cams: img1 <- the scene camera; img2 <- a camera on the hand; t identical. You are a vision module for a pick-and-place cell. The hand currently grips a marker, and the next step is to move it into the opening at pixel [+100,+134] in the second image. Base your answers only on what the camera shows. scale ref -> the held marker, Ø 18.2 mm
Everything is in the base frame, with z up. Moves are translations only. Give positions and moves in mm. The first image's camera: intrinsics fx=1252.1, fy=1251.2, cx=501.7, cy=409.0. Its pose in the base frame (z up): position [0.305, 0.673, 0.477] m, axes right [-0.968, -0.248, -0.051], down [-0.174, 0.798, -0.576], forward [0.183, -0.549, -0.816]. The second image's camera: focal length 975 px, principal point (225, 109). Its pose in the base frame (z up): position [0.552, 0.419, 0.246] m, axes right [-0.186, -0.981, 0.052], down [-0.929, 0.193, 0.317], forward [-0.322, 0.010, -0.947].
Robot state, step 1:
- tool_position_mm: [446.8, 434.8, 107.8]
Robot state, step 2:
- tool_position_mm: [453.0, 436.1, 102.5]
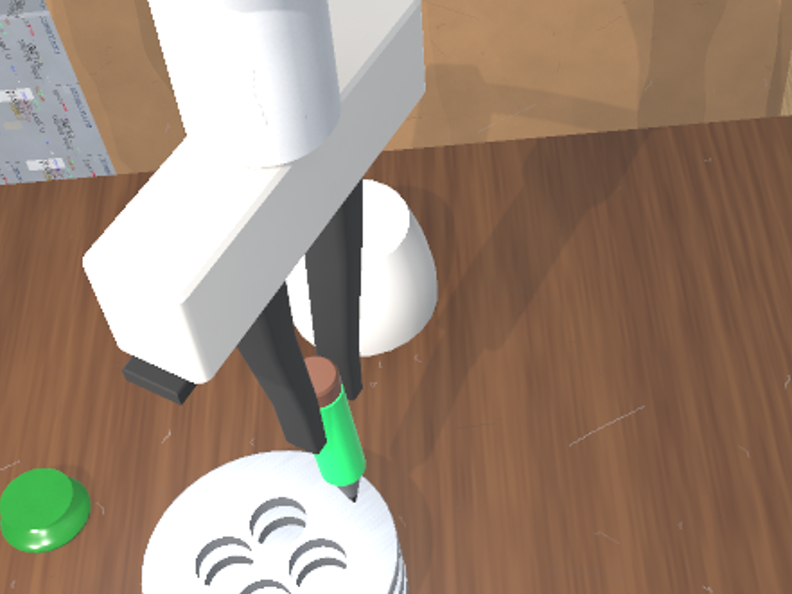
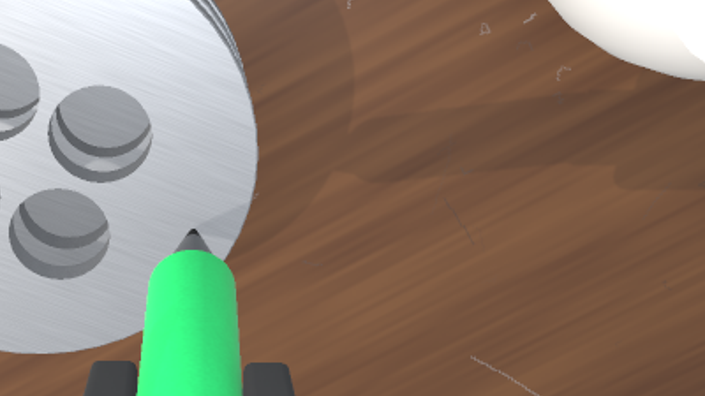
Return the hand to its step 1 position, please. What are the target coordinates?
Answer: [446.8, 434.8, 107.8]
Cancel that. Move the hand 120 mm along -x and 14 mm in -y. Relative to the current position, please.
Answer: [-120.0, -14.0, 0.0]
